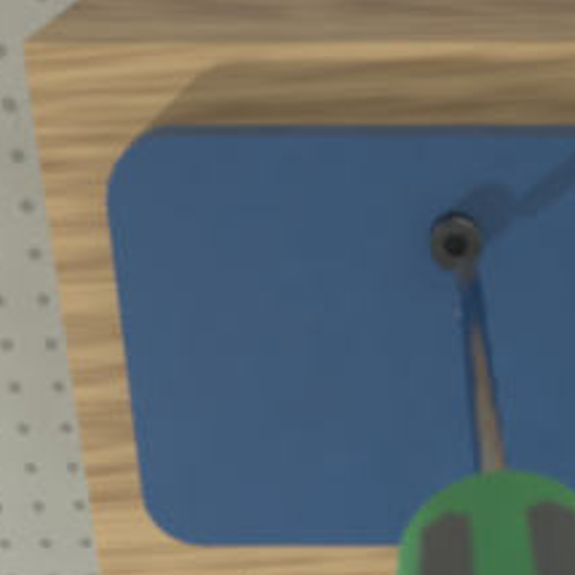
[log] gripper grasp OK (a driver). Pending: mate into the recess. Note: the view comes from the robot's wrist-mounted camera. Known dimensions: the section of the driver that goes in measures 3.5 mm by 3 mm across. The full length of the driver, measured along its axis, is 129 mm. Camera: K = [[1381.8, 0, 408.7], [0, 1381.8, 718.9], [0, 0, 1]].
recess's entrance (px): (455, 246)
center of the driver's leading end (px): (467, 268)
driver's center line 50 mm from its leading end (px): (483, 407)
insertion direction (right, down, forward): [0.00, -0.58, 0.82]
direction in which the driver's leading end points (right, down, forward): [0.00, -0.58, 0.82]
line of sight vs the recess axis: 16 deg
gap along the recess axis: 2.1 mm
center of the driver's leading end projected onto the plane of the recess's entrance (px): (466, 263)
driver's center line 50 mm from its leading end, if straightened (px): (482, 407)
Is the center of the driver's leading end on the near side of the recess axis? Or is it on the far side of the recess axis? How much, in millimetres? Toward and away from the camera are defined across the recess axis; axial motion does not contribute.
far side, 2.6 mm
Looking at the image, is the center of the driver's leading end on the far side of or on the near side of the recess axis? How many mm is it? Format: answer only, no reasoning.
far side, 2.6 mm
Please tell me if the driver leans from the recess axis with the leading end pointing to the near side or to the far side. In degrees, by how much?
0 deg
